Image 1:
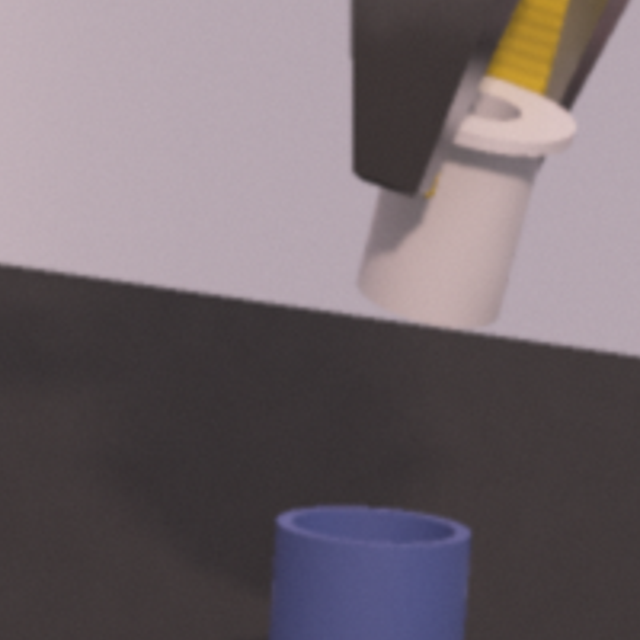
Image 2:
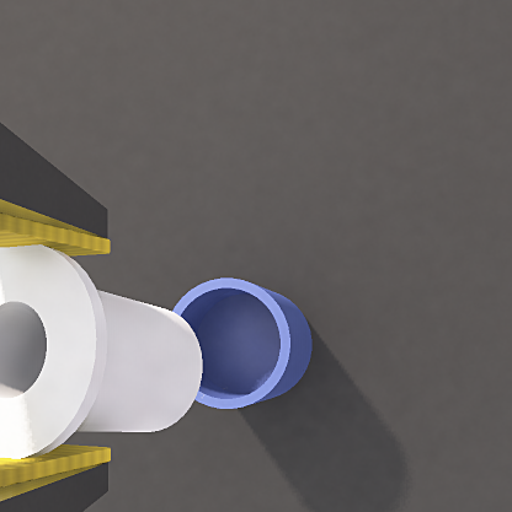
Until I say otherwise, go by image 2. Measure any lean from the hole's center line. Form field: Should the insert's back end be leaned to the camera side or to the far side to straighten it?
The back end should be leaned 14° to the camera side.
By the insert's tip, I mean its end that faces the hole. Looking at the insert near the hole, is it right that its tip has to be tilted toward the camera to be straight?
No
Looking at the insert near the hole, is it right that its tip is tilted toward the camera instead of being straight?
Yes
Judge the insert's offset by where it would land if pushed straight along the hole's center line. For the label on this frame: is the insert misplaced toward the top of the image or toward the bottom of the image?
Bottom
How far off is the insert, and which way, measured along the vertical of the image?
4.5 mm toward the bottom
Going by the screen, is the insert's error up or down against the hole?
The error is down on the screen.
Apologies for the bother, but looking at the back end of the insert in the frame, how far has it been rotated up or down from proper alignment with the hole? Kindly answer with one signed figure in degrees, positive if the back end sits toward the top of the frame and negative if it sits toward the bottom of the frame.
+6°
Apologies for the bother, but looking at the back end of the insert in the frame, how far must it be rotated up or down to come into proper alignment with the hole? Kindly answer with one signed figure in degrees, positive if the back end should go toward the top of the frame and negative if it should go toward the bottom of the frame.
-6°
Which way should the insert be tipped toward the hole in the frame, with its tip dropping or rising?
rising
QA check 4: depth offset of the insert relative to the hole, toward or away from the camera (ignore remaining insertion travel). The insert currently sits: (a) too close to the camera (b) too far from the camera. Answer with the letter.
b
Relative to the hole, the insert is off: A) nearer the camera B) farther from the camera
B
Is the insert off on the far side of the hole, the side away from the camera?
Yes
